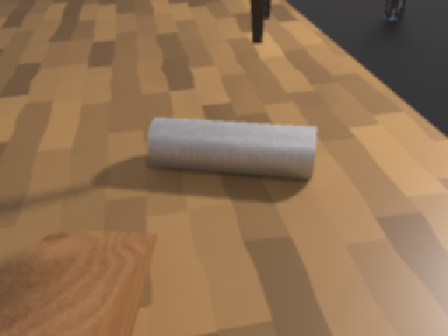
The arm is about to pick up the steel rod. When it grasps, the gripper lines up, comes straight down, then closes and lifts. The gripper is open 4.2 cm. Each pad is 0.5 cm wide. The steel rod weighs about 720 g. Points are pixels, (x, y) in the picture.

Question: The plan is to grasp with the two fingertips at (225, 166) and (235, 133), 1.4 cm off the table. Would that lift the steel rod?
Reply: Yes.
